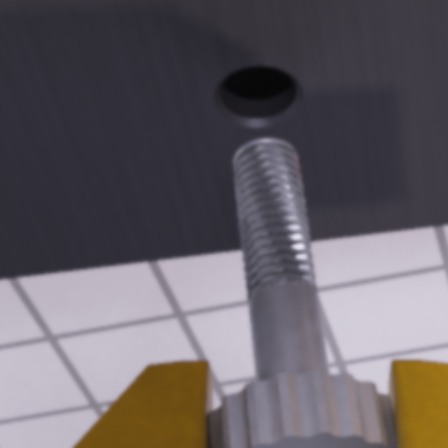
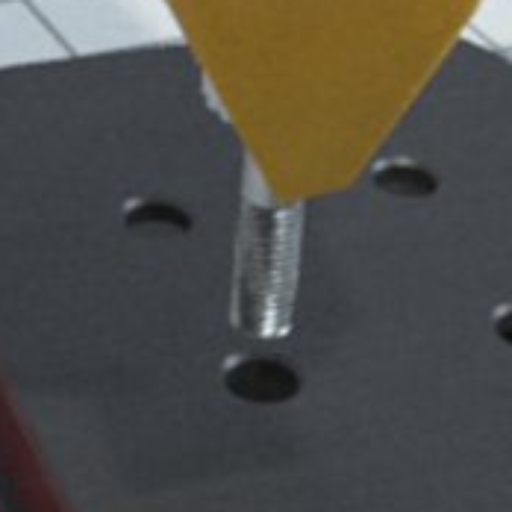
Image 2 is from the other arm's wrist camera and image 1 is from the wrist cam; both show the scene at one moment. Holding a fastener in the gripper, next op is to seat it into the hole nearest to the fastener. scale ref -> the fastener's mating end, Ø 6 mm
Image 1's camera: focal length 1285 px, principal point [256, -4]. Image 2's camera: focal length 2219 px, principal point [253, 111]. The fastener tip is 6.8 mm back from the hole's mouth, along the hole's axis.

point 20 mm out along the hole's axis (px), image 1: [267, 274]
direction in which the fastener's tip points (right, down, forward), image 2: [-0.07, 0.83, 0.55]
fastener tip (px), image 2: [261, 321]
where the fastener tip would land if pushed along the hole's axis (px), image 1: [261, 102]
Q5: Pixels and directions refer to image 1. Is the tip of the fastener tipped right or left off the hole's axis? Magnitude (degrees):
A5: left, 3 deg
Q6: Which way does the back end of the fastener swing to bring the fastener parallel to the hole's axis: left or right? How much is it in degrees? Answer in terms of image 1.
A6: left, 3 deg
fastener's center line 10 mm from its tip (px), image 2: [269, 236]
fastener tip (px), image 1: [265, 157]
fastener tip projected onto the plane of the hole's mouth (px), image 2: [255, 379]
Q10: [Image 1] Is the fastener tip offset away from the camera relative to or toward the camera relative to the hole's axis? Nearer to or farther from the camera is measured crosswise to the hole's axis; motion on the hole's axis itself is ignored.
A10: away
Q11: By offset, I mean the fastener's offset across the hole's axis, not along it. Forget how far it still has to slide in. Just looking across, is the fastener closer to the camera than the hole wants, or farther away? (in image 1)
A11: farther away
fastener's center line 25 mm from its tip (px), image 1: [297, 410]
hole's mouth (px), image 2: [262, 376]
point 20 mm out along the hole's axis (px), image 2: [278, 201]
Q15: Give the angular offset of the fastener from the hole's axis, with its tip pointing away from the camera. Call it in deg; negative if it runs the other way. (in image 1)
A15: -1
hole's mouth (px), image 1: [258, 97]
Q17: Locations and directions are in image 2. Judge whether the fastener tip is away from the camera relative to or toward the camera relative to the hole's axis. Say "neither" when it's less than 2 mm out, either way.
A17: neither
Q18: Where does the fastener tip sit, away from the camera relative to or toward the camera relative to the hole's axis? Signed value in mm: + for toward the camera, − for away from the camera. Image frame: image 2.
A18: 0.5
